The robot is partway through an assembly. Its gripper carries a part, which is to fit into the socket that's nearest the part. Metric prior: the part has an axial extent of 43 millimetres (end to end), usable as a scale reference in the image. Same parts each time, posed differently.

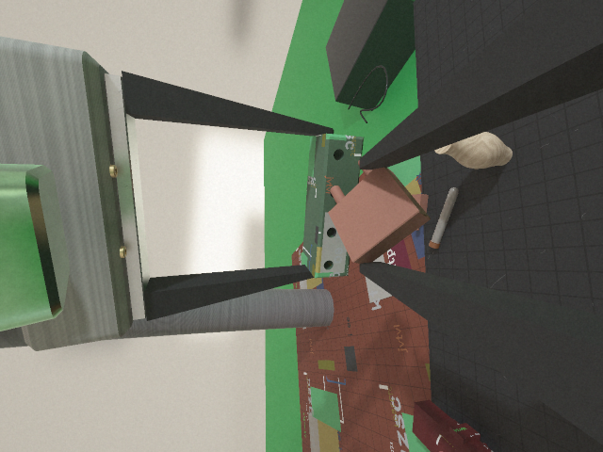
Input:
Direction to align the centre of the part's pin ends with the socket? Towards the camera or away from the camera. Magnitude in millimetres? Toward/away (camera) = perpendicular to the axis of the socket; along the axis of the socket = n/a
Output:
2.6 mm towards
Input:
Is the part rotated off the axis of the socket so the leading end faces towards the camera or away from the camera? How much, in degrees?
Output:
10 deg towards
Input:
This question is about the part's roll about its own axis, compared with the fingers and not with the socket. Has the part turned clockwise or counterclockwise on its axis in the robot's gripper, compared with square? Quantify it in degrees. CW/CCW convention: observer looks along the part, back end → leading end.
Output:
23 deg clockwise

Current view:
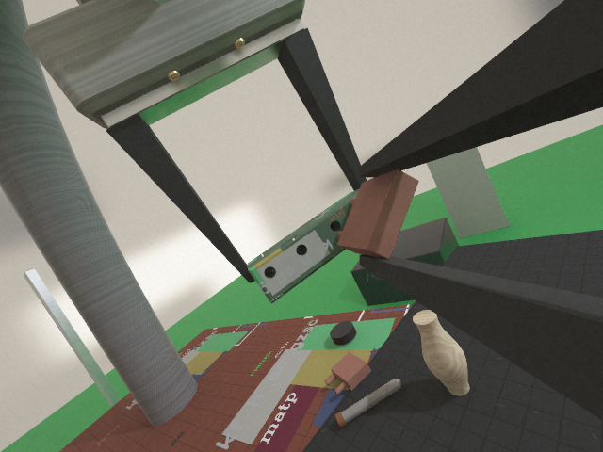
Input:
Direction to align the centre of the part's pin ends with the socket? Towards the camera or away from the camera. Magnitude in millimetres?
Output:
1.2 mm away
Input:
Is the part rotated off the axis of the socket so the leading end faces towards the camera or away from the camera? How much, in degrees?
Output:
0 deg
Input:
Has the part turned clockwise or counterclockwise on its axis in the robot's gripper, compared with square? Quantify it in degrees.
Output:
24 deg clockwise
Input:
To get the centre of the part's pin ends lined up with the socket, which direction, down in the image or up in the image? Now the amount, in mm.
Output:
1.6 mm up

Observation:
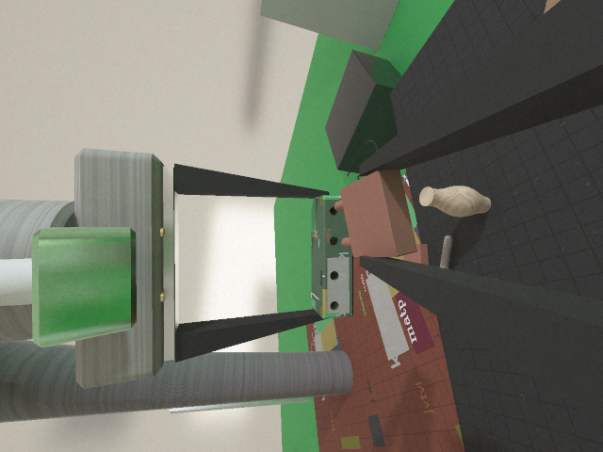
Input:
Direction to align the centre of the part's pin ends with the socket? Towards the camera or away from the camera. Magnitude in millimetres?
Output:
6.3 mm away
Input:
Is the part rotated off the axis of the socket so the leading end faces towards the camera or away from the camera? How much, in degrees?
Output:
7 deg towards
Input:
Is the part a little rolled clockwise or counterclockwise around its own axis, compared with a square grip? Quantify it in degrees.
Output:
9 deg counterclockwise
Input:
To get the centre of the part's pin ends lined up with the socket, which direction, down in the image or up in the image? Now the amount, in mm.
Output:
0.8 mm down

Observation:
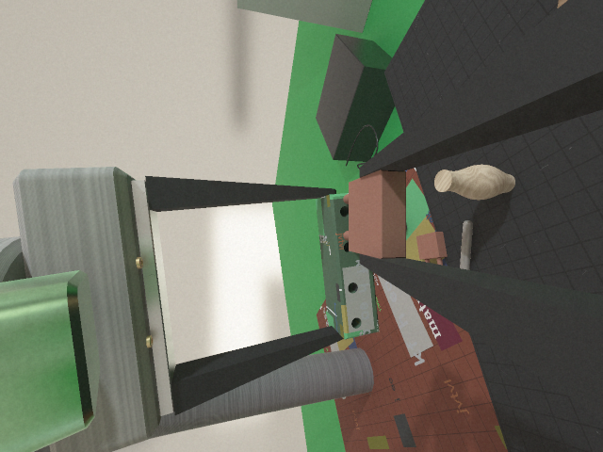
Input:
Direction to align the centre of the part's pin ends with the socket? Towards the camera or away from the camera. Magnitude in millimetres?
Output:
0.1 mm away
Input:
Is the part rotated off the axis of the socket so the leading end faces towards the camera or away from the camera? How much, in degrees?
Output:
0 deg
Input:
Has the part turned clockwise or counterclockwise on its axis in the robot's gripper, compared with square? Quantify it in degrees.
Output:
0 deg
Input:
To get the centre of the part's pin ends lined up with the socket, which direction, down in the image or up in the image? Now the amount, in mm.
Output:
6.5 mm down

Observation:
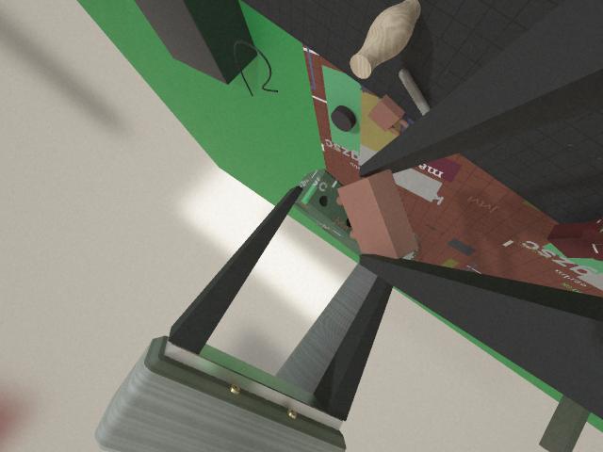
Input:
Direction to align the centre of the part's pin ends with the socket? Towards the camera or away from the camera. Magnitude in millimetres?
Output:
5.1 mm towards
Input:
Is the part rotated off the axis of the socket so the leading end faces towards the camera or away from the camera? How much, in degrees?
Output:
6 deg away
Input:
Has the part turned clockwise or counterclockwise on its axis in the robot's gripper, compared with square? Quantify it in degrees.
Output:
23 deg counterclockwise
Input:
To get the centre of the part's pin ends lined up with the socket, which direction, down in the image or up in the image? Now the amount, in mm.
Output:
2.6 mm up

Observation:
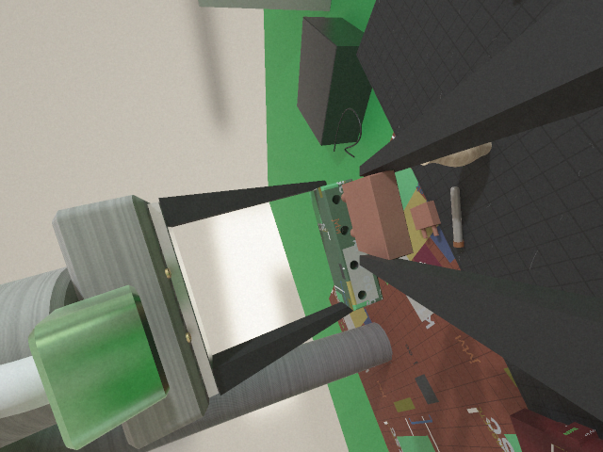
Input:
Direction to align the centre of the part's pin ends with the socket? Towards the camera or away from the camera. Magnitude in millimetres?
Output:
2.1 mm away
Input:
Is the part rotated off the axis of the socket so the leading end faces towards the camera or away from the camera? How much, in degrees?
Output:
4 deg away
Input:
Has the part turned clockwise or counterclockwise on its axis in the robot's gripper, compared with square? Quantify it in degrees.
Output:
16 deg counterclockwise
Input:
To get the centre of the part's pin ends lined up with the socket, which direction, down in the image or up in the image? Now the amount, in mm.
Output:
0.5 mm up

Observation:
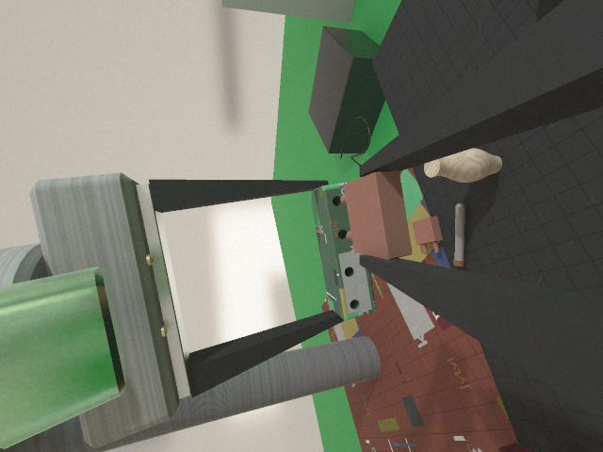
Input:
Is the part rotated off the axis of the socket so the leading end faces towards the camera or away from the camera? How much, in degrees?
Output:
0 deg
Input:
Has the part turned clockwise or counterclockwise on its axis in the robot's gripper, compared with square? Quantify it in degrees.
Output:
10 deg counterclockwise
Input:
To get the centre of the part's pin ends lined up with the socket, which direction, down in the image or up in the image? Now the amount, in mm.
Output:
0.2 mm up

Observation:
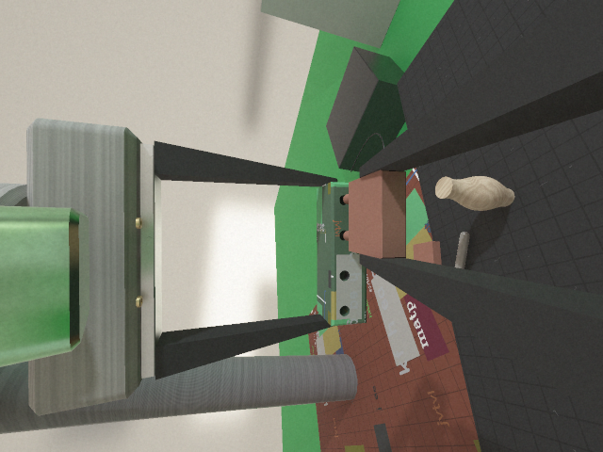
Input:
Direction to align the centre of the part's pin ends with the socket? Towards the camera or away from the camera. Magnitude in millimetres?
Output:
0.0 mm
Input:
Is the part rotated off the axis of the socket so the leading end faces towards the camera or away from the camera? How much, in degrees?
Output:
0 deg
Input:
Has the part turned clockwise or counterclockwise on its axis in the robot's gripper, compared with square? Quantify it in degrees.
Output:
0 deg
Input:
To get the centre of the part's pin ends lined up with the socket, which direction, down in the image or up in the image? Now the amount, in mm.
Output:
0.0 mm
